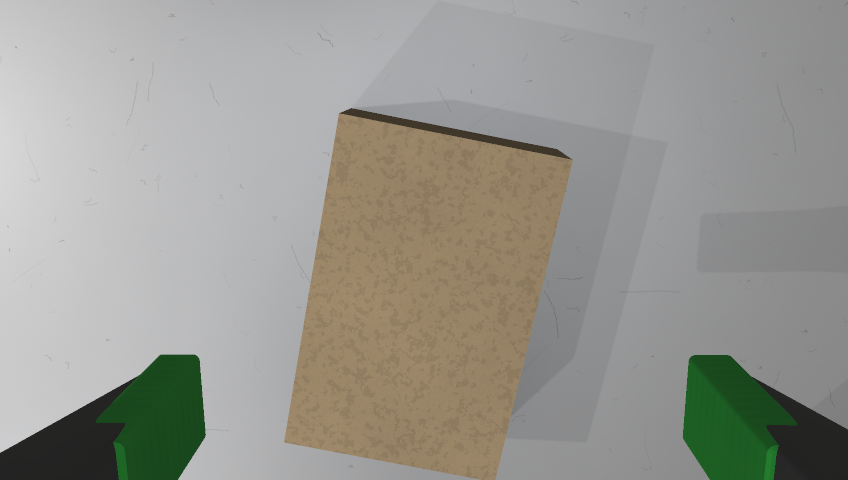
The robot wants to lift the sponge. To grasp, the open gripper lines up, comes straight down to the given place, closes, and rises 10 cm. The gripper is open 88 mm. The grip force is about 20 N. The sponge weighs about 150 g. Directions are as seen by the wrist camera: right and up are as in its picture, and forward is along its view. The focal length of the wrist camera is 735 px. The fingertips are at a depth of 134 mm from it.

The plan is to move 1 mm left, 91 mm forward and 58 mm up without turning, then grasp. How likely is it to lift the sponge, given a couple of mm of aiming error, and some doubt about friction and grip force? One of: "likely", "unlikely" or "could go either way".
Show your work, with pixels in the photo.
Open fingertips: (290, 145) and (576, 143)
Their height above the table: 8 mm
Way in: clear.
The fingers overlap it by 21 mm from their tips.
Width at the pads: 67 mm
Once gripped, the pads press on it about 5° from head-on.
Weight: about 150 g
Center of mass: (422, 293), 47 mm horizontally from the middle of where it's gripped
The pads can hold that.
Answer: likely

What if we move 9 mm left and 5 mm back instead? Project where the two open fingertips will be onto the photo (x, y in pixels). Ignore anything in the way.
(141, 403) and (641, 404)

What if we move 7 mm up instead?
(203, 359) and (684, 360)

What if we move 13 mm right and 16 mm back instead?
(253, 417) and (800, 419)

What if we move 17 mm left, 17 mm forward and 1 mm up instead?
(146, 374) and (571, 375)

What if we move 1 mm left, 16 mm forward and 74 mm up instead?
(222, 21) and (651, 16)

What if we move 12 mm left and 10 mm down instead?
(136, 452) and (616, 454)

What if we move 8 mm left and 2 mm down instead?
(160, 406) and (641, 407)
